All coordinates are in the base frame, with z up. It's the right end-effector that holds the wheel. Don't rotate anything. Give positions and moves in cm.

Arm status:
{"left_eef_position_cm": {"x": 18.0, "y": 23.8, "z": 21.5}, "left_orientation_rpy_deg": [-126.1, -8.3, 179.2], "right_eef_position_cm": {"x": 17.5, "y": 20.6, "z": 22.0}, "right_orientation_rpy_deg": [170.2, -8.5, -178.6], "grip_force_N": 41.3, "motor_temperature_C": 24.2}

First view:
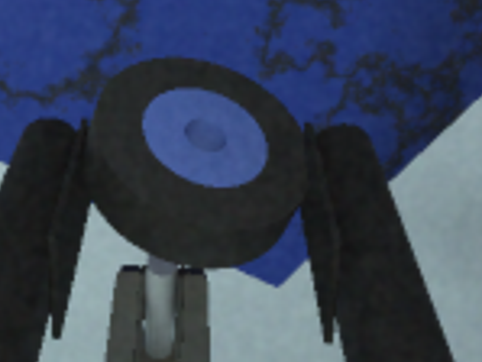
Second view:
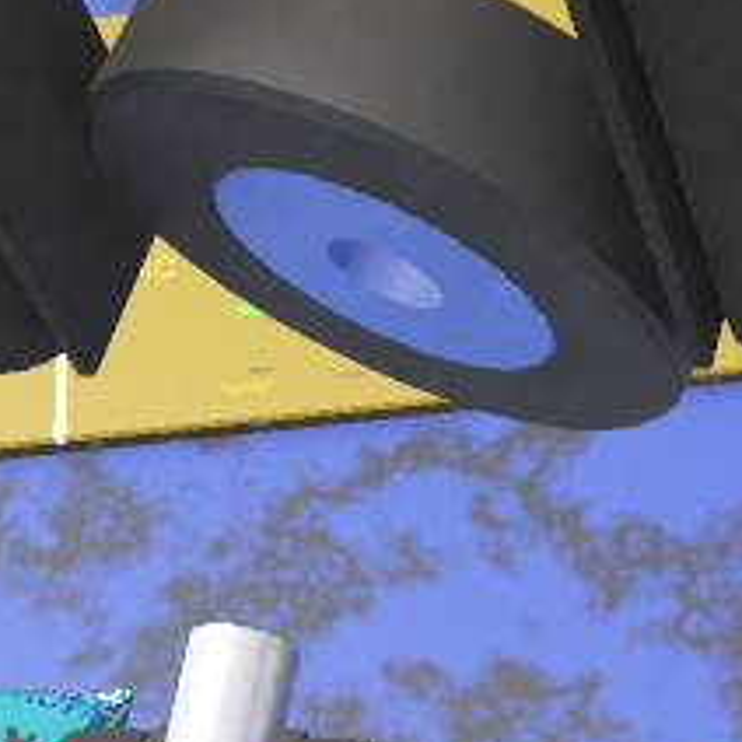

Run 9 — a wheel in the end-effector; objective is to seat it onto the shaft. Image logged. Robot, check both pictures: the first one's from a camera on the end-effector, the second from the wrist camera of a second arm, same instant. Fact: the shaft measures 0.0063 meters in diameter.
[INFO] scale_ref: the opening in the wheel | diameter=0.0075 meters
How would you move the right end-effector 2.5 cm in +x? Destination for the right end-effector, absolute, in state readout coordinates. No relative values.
{"x": 20.0, "y": 20.6, "z": 22.0}
